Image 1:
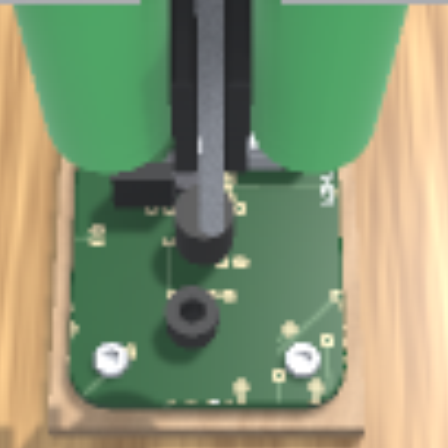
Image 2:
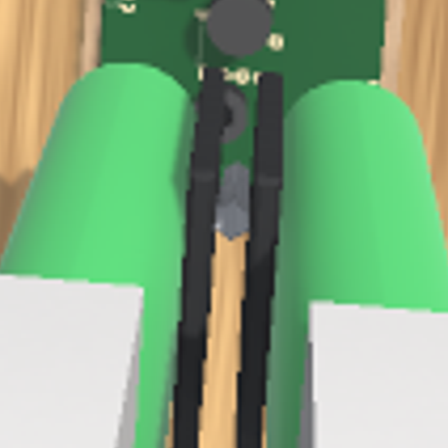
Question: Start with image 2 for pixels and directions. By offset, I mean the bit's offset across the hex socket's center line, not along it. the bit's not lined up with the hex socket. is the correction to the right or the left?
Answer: to the left
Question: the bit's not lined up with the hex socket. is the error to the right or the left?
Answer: to the right
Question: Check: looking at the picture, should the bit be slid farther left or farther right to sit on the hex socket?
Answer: Farther left
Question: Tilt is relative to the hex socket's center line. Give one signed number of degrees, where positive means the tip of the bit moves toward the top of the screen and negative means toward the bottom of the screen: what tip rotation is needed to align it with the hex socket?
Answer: 12
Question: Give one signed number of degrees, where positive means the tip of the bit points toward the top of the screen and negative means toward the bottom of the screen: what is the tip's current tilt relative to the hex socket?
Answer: -12
